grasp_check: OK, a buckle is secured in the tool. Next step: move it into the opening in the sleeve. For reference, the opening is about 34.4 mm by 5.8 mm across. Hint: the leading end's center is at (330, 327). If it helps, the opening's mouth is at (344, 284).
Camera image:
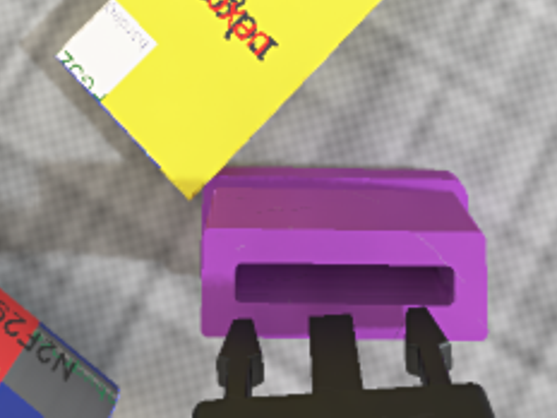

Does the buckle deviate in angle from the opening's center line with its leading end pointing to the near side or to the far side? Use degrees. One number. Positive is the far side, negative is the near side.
-6
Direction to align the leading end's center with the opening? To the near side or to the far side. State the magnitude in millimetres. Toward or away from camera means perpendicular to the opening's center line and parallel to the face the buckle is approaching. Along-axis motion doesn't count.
4.7 mm to the near side
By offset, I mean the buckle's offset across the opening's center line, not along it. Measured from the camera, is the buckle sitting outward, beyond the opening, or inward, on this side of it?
Outward
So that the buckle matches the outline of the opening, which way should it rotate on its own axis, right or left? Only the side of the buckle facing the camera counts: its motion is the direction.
right
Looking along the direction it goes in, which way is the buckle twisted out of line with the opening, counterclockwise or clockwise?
It's twisted 5° counterclockwise out of line.
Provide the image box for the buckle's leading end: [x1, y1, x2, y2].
[231, 306, 429, 349]
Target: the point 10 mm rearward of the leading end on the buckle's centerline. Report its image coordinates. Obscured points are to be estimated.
(335, 377)
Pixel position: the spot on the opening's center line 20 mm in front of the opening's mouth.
(360, 363)
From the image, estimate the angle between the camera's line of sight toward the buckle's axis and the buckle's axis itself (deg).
33
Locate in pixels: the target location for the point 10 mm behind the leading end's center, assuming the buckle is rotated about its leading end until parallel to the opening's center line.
(336, 369)
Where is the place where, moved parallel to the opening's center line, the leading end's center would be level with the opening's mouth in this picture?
(329, 320)
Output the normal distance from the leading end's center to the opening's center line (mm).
5.7
